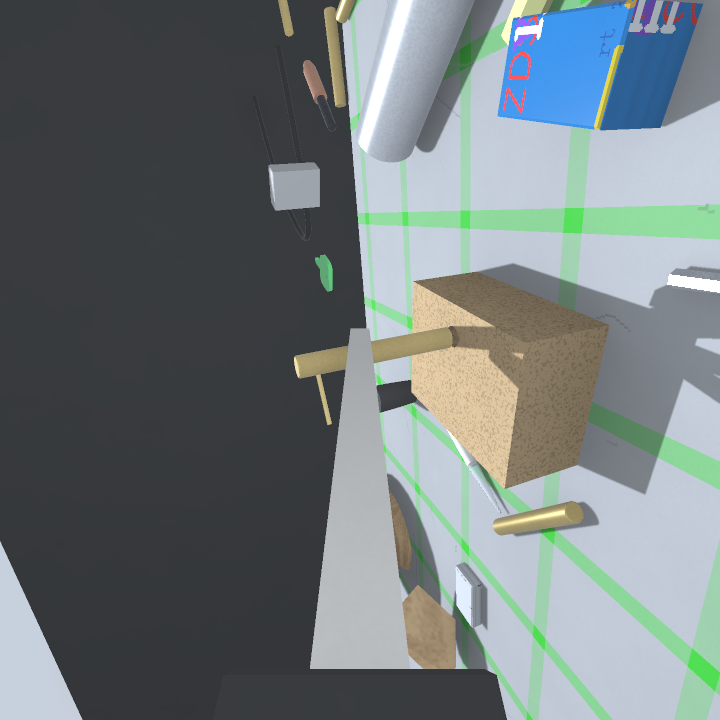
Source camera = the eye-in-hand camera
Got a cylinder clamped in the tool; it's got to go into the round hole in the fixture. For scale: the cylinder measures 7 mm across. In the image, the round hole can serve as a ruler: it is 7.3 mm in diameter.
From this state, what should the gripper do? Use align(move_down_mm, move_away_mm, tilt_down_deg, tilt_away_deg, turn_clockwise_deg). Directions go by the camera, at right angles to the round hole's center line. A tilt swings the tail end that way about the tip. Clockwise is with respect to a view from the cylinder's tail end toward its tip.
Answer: align(0.1, 0.0, 0, 0, 0)
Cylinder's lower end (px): (447, 337)
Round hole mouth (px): (452, 336)
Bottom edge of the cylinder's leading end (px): (449, 347)
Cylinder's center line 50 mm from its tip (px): (301, 366)
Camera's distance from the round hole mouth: 14.8 cm
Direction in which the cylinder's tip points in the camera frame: [0.94, -0.19, 0.29]
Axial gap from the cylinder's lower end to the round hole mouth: 1.8 mm
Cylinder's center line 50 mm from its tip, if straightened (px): (301, 366)
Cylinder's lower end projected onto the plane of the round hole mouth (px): (452, 336)
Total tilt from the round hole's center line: 0 degrees
